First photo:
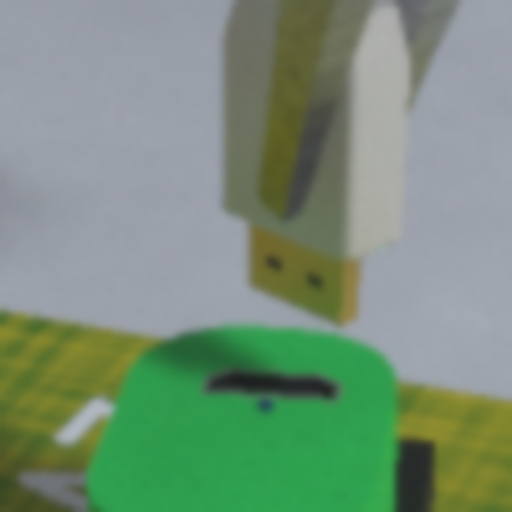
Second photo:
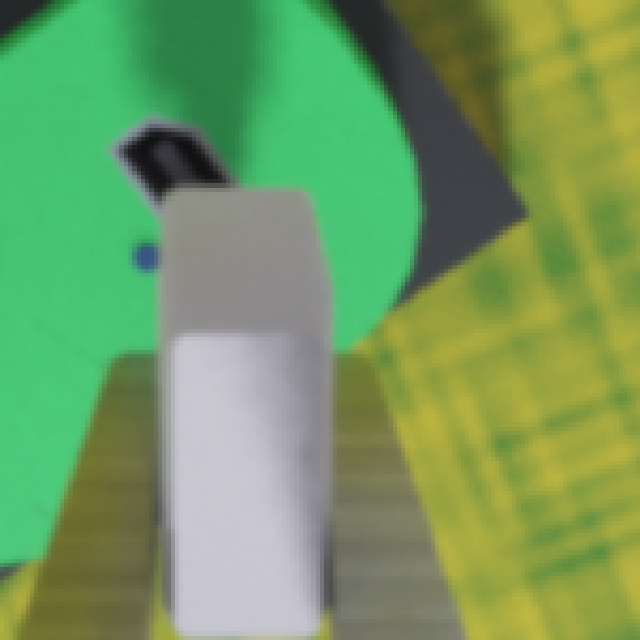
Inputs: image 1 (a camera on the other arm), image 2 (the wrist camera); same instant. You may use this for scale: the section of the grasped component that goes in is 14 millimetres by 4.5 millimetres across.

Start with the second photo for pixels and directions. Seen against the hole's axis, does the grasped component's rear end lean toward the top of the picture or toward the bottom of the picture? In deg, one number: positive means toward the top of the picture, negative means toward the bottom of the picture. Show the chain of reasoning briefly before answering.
Tip at (234, 304)
30 mm back along its center line: (245, 457)
If it were straight, that would be at (233, 450)
The difference has a component of 6.4 px toward the bottom of the picture
At about 18.29 px/mm, that's 6.4 / 18.29 = 0.3 mm
Its rear end leans asin(0.3 / 30) = 1° that way, so its tip points toward the top of the picture
Final answer: -1
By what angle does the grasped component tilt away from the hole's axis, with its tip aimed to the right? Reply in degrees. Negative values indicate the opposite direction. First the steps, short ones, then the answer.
Tip at (234, 304)
30 mm back along its center line: (245, 457)
If it were straight, that would be at (233, 450)
The difference has a component of 12.6 px to the right
At about 19.27 px/mm, that's 12.6 / 19.27 = 0.7 mm
Its rear end leans asin(0.7 / 30) = 1° that way, so its tip points to the left
Final answer: -1
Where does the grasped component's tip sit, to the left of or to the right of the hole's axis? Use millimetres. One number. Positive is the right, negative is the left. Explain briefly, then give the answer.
Tip at (234, 304), hole at (207, 213)
Gap along the axis ≈ 10.9 mm
Pushed straight in, it lands at (235, 264)
Its miss has a component of 27.4 px to the right
Scale that way ≈ 14.54 px/mm
Offset = 27.4 / 14.54 = 1.9 mm
Final answer: 1.9
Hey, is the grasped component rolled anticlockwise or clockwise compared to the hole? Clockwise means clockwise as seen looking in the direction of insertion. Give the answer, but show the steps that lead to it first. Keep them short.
Across its tip, its midline runs from (199, 304) to (269, 304)
Matched to the hole, that would run from (206, 324) to (263, 284)
So it's rolled about 36° clockwise
Final answer: Clockwise
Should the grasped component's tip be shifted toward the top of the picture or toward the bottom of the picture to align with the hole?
Up
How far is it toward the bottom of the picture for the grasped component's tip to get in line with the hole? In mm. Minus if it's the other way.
-3.6
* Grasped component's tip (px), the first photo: (308, 301)
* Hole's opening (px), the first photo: (272, 384)
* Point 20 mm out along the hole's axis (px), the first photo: (272, 220)
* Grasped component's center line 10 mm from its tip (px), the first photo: (310, 217)
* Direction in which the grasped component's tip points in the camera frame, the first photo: [-0.01, 0.86, 0.51]
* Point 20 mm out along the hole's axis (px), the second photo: (203, 284)
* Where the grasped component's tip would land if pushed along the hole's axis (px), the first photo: (307, 389)
